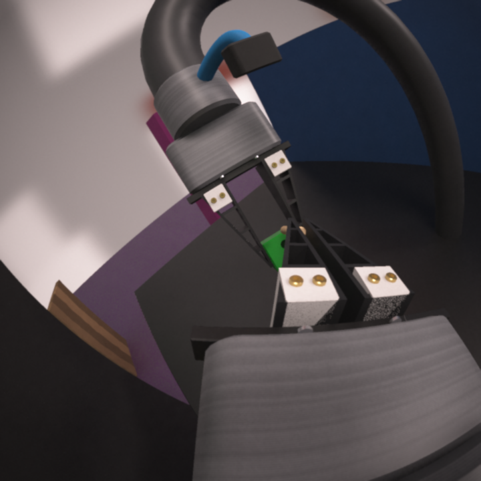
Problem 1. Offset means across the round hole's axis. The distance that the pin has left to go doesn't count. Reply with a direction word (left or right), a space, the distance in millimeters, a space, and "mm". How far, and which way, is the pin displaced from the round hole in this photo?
left 3.4 mm
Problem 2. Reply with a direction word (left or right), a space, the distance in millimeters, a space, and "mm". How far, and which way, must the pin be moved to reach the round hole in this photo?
right 3.4 mm
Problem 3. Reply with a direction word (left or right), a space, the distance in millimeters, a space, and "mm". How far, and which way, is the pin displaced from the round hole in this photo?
left 3.4 mm
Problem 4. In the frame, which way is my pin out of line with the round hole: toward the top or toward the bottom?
top
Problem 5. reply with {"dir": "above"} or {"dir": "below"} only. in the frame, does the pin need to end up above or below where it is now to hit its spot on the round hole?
{"dir": "below"}
